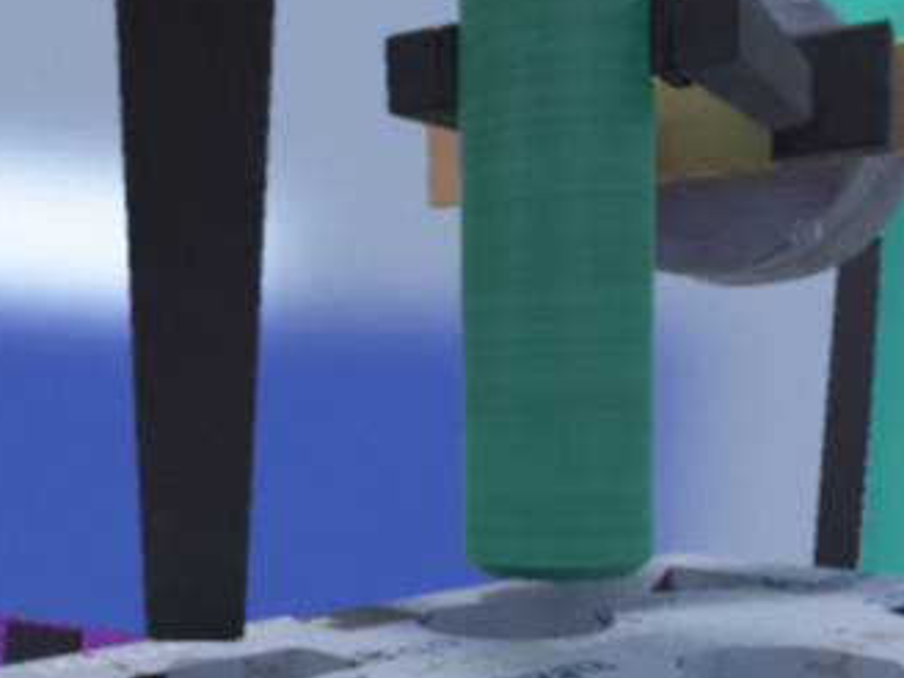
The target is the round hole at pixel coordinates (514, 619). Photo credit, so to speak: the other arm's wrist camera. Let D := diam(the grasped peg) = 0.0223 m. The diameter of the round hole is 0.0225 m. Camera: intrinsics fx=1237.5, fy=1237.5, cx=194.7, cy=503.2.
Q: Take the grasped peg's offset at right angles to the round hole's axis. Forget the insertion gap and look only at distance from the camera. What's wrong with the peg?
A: Too far from the camera.

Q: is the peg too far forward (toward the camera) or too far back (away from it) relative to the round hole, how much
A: too far back, 12.4 mm

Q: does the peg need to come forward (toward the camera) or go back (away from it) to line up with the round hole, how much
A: forward, 12.4 mm

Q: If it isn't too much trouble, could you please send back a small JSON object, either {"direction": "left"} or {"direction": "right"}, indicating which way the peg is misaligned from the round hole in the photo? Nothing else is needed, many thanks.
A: {"direction": "right"}
